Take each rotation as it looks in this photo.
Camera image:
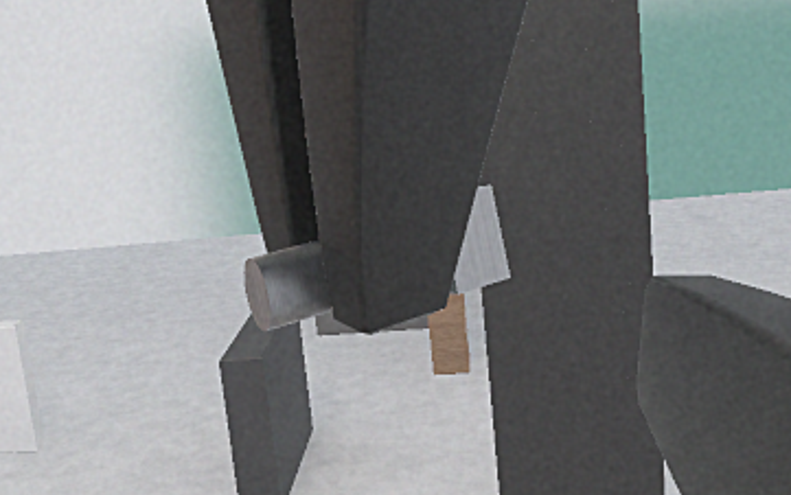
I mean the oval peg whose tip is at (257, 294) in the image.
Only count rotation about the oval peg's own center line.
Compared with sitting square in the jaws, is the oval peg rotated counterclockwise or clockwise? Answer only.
counterclockwise
